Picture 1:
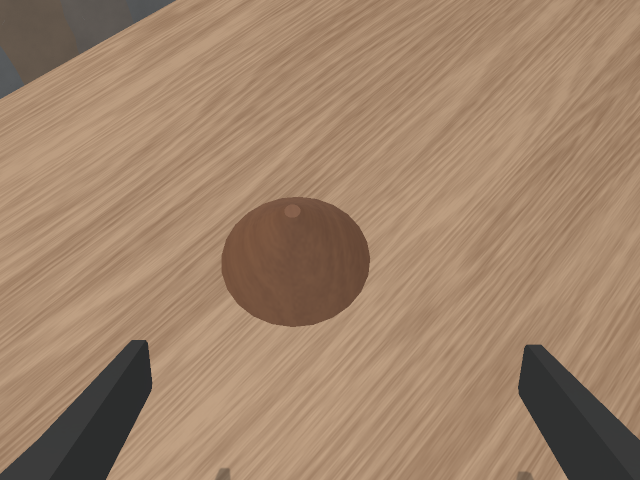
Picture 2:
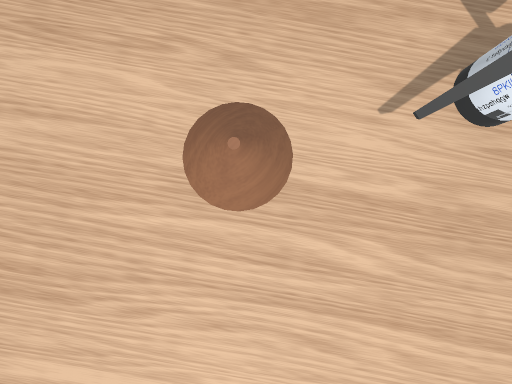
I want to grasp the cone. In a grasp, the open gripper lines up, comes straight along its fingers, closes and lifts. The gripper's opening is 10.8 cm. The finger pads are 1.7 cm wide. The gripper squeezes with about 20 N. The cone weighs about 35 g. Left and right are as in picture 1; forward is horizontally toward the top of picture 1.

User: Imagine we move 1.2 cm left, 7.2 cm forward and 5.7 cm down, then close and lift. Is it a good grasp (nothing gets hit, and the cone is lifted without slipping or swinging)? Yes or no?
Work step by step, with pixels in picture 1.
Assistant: Open fingertips: (187, 249) and (420, 252)
Their height above the table: 1.2 cm
Way in: clear.
The fingers overlap it by 1.7 cm from their tips.
They meet a corner or a slope.
That's too steep for friction to hold.
Answer: No

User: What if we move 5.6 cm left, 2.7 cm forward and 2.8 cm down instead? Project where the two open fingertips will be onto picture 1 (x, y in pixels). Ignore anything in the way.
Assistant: (31, 314) and (325, 317)
